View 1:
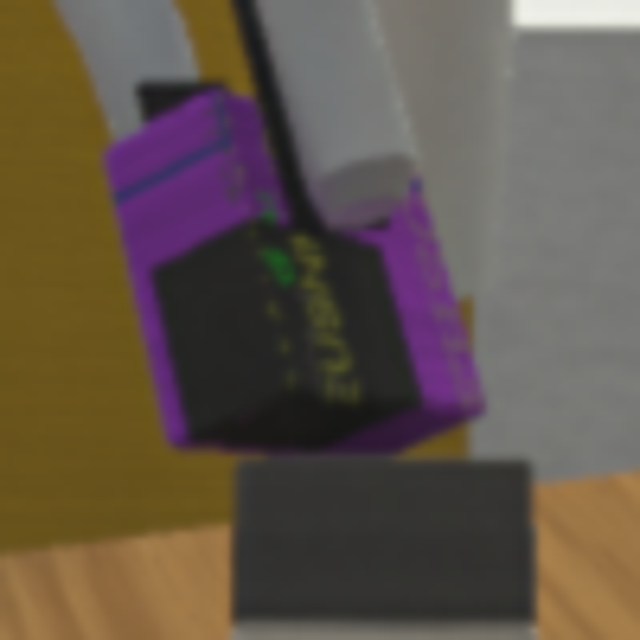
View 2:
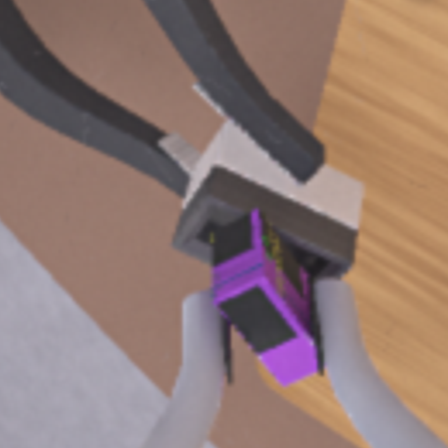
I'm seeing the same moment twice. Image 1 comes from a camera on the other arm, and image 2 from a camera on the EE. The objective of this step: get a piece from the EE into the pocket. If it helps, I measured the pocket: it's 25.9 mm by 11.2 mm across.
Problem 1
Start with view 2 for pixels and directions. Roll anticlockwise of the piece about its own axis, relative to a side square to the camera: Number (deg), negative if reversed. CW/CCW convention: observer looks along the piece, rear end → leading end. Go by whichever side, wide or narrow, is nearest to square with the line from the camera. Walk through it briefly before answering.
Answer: Across its leading end, its midline runs from (246, 273) to (288, 252)
Square to the camera, that would run from (243, 265) to (291, 260)
So it's rolled about 26° anticlockwise
Final answer: 26

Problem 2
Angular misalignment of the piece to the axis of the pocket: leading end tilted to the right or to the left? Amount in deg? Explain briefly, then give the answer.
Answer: Leading end at (267, 263)
20 mm back along its center line: (273, 330)
If it were straight, that would be at (250, 343)
The difference has a component of 19.8 px to the right
At about 5.5 px/mm, that's 19.8 / 5.5 = 3.6 mm
Its rear end leans asin(3.6 / 20) = 10° that way, so its leading end points to the left
Final answer: left, 10°

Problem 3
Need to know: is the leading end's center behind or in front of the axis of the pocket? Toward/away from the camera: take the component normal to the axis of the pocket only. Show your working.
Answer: View 2: leading end at (267, 263), pocket at (261, 256)
View 1: leading end at (338, 432), pocket at (384, 487)
Let g be the gap along the axis, d the offset away from view 2's camera, and s the offset to the right in view 2
s ≈ 1.5 mm
In view 2 it looks 0.9 mm out along the axis: 0.76 g + 0.65 d = 0.9
In view 1 it looks -3.2 mm across the axis (right is positive): 0.95 d - 0.32 s = -3.2
Solving: g = 3.6 mm, d = -2.9 mm
Final answer: in front

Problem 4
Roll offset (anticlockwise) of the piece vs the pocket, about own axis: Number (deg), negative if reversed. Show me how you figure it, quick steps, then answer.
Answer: Across its leading end, its midline runs from (246, 273) to (288, 252)
Matched to the pocket, that would run from (256, 280) to (278, 245)
So it's rolled about 33° clockwise
Final answer: -33

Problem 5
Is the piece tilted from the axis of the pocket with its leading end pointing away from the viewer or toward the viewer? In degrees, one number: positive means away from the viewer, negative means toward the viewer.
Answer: 13

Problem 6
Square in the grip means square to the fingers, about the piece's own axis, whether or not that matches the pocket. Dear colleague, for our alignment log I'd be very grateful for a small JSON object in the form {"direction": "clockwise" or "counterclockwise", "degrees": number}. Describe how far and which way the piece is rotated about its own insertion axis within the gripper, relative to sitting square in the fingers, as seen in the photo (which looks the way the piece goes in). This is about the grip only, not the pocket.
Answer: {"direction": "counterclockwise", "degrees": 26}

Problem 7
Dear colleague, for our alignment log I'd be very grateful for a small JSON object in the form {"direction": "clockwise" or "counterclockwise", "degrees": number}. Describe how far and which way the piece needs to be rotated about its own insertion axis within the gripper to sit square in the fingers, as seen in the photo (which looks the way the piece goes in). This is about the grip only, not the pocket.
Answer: {"direction": "clockwise", "degrees": 26}
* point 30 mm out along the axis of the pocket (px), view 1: (384, 58)
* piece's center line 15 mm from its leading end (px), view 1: (284, 227)
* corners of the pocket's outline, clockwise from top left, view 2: (214, 214), (330, 267), (304, 295), (192, 245)
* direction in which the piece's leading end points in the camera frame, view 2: [-0.07, -0.55, 0.83]
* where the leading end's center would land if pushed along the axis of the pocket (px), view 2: (270, 249)
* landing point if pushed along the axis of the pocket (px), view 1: (337, 488)

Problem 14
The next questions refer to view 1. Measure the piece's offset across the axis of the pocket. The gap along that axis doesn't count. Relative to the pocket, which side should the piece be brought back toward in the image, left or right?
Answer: Right

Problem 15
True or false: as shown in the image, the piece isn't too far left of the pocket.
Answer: False

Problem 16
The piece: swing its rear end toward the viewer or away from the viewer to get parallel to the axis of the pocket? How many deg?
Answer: toward, 6°

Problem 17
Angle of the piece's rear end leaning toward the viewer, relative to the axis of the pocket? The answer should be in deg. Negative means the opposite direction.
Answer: -6
